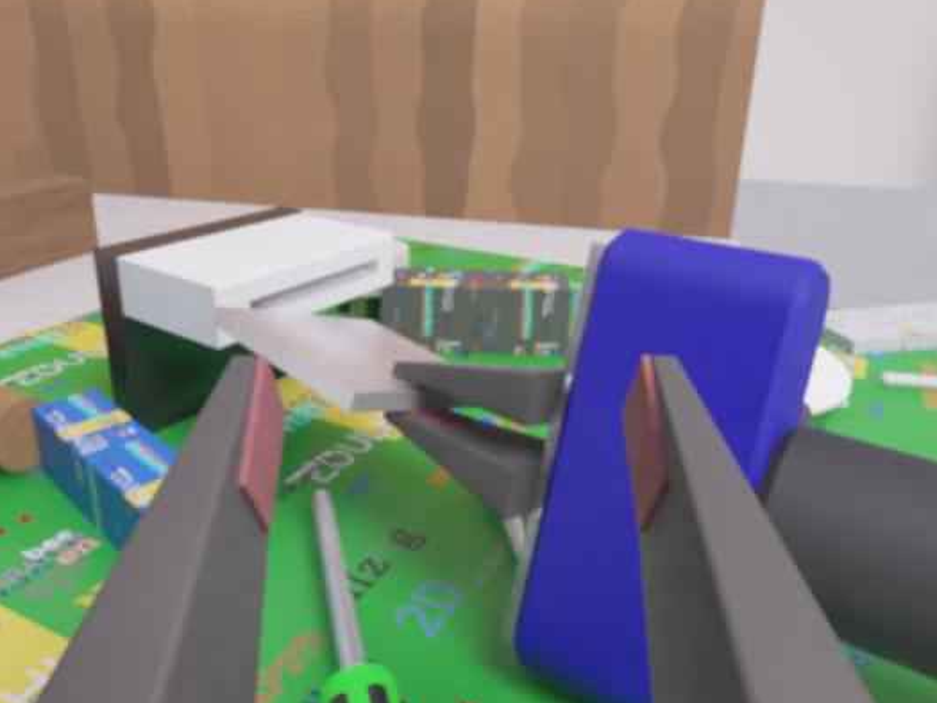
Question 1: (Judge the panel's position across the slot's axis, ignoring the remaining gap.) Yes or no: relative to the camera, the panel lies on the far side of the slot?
No

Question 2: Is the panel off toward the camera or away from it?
toward

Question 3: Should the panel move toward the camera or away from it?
away

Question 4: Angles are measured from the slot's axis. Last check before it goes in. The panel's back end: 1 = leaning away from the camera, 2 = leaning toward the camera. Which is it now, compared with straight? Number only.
2

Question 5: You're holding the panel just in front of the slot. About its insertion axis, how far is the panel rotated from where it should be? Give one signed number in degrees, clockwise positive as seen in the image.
+19°

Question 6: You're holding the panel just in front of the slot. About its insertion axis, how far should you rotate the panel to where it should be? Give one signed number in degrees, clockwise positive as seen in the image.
-19°

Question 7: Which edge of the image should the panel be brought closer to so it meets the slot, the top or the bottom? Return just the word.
top

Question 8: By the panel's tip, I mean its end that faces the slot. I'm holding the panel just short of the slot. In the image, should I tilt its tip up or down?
Down

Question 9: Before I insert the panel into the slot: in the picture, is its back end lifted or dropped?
Dropped
